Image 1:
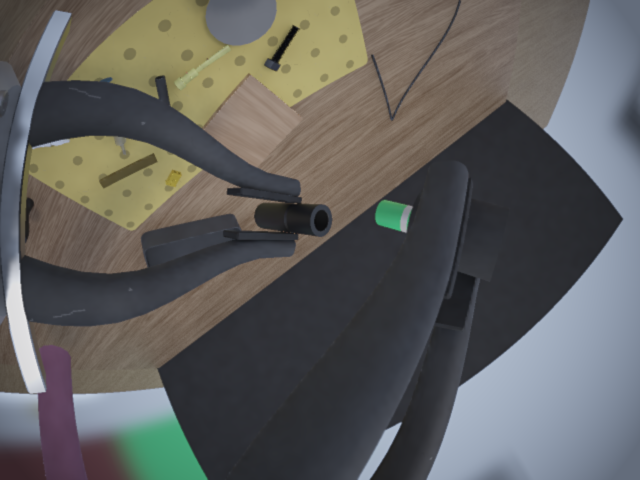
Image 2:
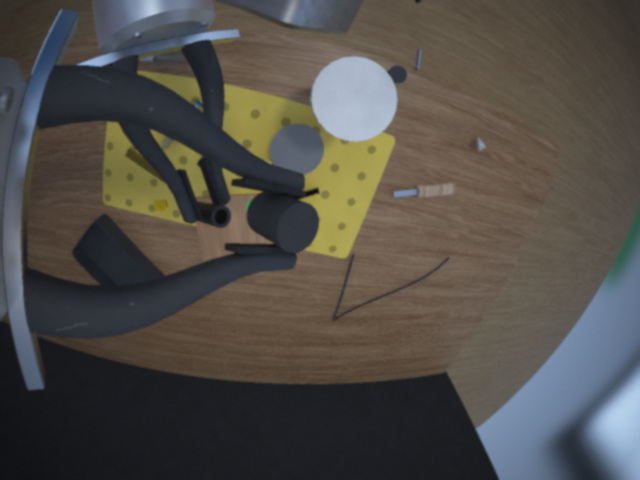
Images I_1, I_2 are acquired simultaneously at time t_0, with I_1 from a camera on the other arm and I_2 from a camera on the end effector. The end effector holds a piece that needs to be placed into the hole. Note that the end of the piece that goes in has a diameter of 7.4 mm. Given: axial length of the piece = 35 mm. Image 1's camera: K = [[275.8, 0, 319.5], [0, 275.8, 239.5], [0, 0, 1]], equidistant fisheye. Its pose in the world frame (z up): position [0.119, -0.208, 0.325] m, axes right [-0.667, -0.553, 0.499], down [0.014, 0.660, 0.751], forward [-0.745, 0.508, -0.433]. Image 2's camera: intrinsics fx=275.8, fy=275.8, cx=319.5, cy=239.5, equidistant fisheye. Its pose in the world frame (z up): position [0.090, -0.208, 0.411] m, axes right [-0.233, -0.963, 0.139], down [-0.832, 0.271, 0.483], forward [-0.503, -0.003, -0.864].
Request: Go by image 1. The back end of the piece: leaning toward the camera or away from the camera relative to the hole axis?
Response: Away
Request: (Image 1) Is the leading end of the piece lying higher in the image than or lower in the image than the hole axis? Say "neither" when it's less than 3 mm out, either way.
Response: Higher
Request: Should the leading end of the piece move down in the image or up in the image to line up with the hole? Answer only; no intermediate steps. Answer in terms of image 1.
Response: Down
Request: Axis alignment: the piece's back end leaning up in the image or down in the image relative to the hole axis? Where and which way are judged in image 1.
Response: Down
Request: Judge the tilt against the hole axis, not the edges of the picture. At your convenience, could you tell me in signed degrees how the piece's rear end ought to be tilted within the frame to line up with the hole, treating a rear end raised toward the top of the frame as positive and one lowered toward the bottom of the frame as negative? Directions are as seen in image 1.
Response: +9°
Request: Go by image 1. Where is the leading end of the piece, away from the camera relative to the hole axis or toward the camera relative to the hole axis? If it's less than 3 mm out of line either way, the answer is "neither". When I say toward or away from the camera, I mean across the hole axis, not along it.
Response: Toward
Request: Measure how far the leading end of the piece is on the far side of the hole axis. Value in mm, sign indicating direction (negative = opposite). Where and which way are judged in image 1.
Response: -7
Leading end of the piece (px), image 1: (381, 212)
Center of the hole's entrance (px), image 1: (321, 220)
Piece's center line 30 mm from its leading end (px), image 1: (482, 239)
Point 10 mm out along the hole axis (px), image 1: (343, 222)
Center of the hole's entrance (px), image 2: (221, 216)
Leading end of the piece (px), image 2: (253, 206)
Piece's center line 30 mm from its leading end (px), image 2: (291, 224)
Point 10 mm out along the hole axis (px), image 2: (230, 218)
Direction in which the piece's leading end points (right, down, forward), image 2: [-0.66, -0.31, 0.69]
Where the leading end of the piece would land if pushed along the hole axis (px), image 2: (223, 202)
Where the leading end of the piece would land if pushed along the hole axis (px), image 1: (310, 208)
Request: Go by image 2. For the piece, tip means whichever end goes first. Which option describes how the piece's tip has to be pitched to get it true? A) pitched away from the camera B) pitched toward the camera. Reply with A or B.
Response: B
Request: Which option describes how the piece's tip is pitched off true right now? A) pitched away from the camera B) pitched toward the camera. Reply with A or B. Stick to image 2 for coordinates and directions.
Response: A
